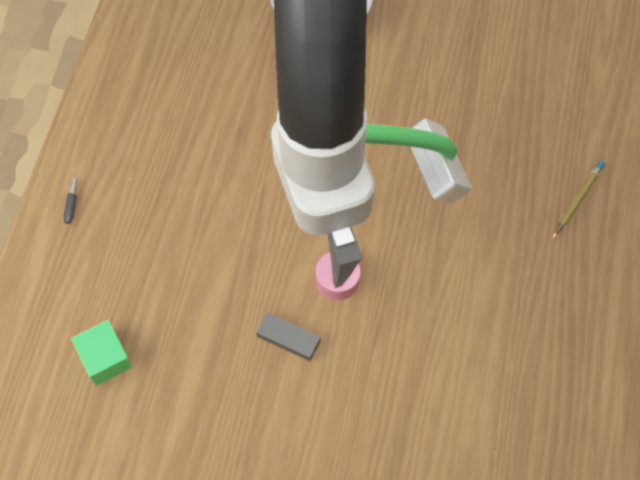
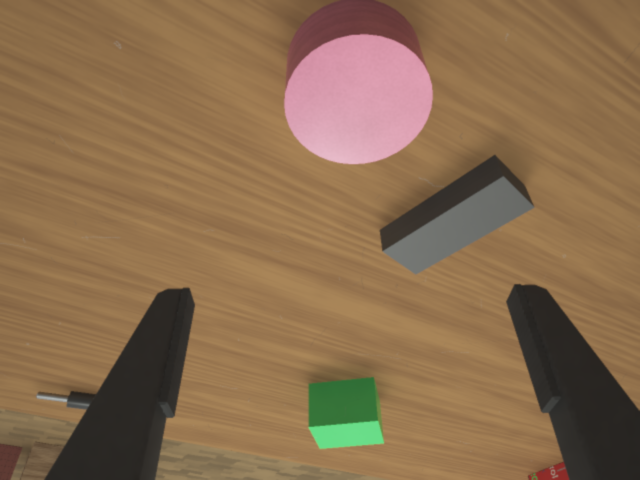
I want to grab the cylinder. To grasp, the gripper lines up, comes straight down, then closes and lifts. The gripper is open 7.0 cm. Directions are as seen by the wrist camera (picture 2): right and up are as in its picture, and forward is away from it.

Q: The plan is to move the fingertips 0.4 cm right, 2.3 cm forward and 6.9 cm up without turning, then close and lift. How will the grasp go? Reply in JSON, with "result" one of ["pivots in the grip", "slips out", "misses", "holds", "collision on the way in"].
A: {"result": "slips out"}

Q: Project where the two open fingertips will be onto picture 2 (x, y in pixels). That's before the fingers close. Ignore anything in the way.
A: (231, 27) and (493, 26)
